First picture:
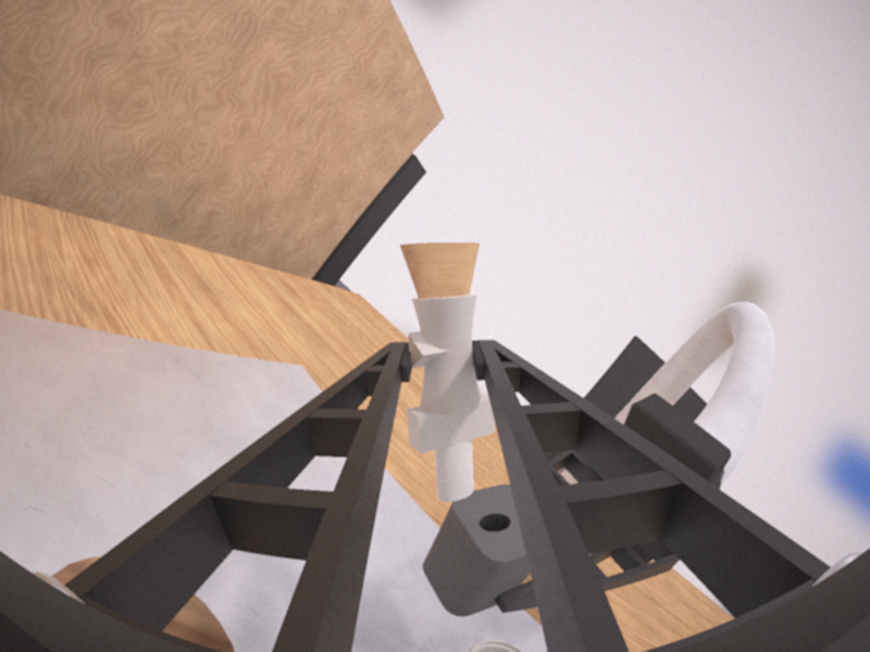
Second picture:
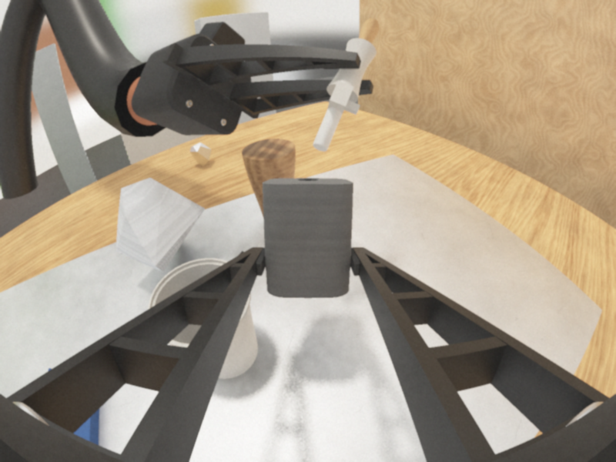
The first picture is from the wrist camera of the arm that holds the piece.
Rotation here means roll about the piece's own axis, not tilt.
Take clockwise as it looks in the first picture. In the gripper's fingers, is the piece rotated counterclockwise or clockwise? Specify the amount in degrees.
29° counterclockwise
